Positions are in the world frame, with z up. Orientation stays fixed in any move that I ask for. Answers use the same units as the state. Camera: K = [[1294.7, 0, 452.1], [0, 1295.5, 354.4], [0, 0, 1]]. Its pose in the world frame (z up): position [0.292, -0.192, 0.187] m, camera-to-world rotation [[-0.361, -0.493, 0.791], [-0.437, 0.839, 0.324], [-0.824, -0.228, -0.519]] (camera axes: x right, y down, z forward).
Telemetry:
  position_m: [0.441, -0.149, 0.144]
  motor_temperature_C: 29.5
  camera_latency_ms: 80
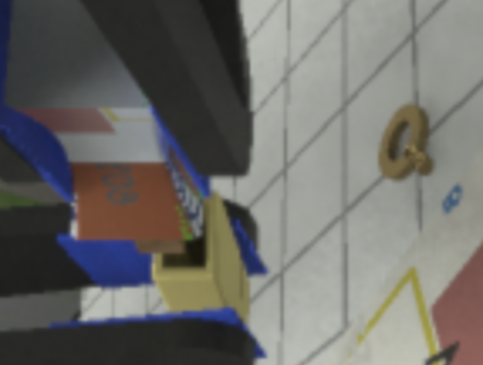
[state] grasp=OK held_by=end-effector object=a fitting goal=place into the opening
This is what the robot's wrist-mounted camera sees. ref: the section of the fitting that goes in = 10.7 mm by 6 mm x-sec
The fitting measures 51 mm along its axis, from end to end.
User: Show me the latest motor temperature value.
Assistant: 29.5 C
